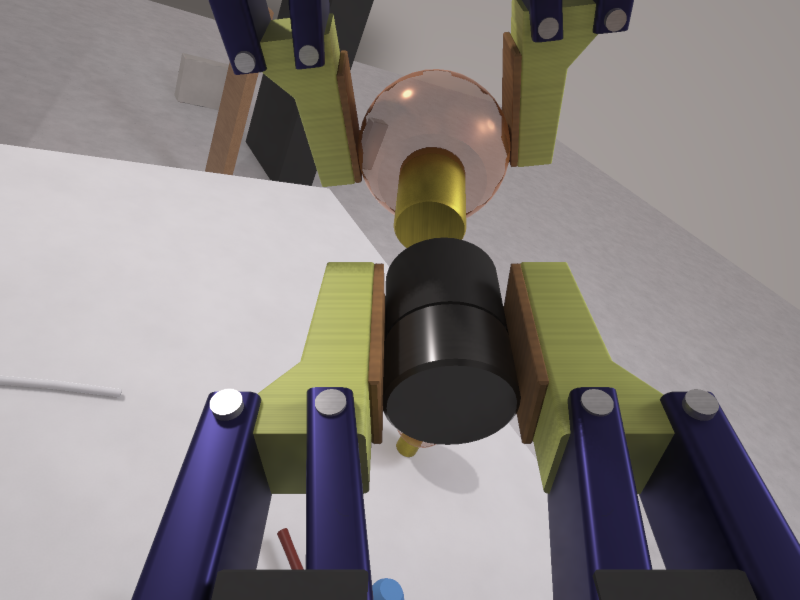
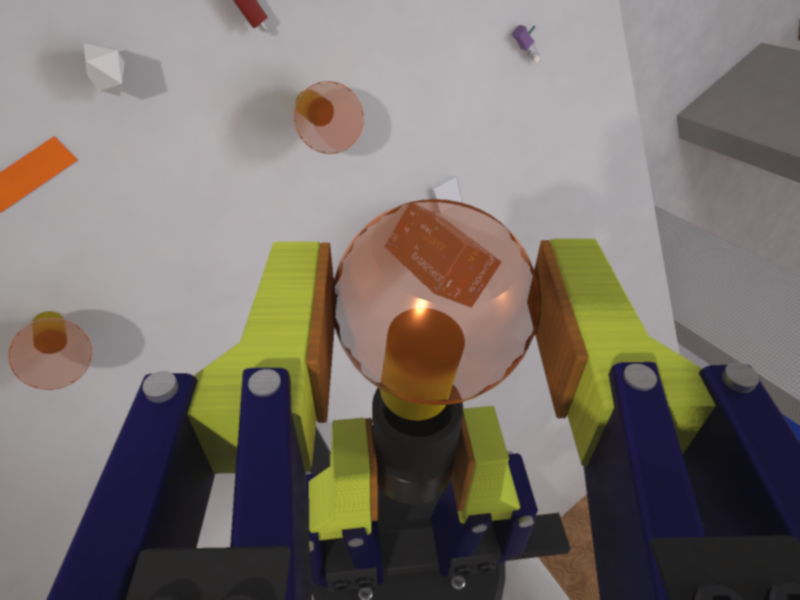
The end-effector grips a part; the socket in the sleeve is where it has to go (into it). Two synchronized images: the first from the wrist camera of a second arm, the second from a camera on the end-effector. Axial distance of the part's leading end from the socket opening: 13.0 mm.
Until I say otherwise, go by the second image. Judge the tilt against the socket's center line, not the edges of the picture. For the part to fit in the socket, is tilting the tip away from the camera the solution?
No
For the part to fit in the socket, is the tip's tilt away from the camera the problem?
Yes
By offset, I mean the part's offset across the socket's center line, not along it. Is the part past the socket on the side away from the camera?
No
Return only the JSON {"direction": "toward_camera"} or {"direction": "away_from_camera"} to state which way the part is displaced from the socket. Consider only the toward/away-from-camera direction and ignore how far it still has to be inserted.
{"direction": "toward_camera"}
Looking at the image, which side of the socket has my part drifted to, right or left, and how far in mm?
Left, 1.2 mm
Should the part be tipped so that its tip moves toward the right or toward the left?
Its tip should move toward the right.
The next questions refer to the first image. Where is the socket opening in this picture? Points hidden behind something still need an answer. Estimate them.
(441, 281)
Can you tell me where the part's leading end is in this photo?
(429, 229)
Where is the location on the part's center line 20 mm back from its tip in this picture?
(432, 179)
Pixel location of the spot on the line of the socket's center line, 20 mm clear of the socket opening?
(436, 228)
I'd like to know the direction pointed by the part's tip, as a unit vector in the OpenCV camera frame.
[-0.07, 0.73, -0.68]
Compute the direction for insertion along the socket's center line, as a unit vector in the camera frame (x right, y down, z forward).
[0.00, 0.68, -0.74]
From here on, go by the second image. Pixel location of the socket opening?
(417, 404)
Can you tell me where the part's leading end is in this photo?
(414, 390)
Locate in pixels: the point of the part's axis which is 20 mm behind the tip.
(425, 342)
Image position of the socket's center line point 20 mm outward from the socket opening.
(421, 357)
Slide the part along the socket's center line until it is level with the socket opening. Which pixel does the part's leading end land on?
(412, 419)
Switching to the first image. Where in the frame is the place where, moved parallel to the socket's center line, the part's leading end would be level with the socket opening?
(432, 264)
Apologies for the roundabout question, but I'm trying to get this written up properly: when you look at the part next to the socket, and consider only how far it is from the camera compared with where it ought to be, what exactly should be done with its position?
Move it farther from the camera
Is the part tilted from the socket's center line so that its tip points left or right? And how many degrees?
4° left
